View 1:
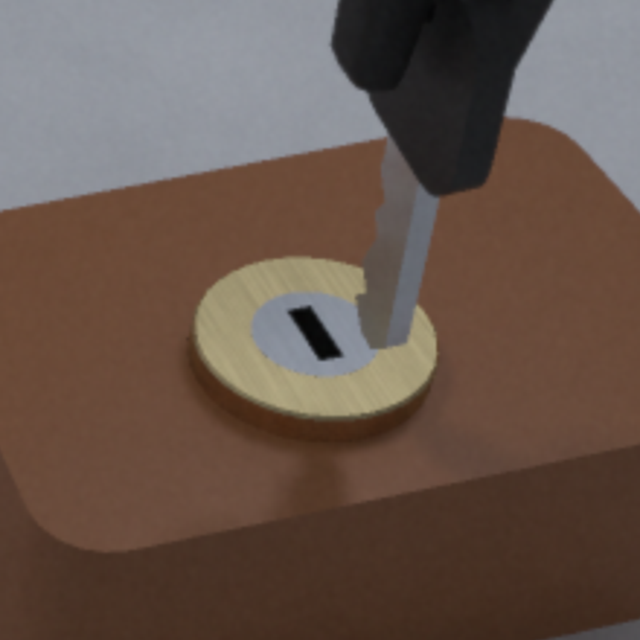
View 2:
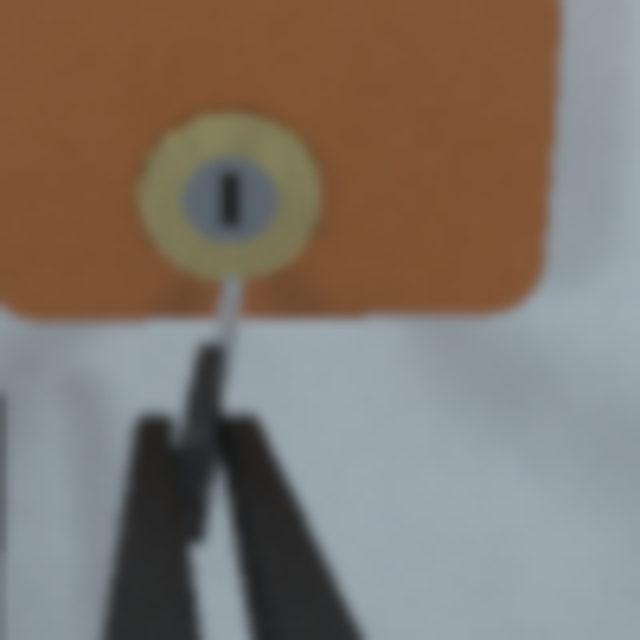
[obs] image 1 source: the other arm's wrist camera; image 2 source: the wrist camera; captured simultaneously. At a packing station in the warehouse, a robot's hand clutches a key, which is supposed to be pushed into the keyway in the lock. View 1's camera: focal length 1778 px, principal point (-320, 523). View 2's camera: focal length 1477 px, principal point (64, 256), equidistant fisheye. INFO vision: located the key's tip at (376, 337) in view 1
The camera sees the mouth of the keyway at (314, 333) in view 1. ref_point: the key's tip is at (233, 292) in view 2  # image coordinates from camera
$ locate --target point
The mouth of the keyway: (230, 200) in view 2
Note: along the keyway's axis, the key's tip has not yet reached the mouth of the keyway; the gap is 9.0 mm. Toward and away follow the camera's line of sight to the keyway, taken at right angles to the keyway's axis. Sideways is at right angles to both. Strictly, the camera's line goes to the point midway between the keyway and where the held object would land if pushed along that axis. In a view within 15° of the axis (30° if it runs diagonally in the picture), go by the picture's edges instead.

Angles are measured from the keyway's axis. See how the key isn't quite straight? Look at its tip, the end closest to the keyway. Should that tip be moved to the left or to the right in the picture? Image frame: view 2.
Left
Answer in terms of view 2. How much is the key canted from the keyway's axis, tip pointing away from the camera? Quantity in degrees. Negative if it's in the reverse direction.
-2.2
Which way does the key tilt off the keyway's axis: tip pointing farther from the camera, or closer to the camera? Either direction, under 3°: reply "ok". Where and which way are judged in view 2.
ok
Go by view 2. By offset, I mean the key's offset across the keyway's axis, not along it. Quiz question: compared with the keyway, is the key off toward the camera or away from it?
Away from it
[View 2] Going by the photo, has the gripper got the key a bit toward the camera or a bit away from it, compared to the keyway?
A bit away from the camera, 10.8 mm.
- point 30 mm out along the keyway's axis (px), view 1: (372, 120)
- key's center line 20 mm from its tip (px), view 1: (403, 200)
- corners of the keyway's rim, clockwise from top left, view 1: (285, 310), (310, 305), (344, 356), (319, 361)
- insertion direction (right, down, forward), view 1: [0.07, 0.66, 0.75]
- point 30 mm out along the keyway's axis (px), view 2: (232, 293)
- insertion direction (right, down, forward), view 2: [0.09, -0.44, 0.89]
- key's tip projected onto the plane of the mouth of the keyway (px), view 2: (233, 265)
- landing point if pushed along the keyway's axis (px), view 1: (358, 396)
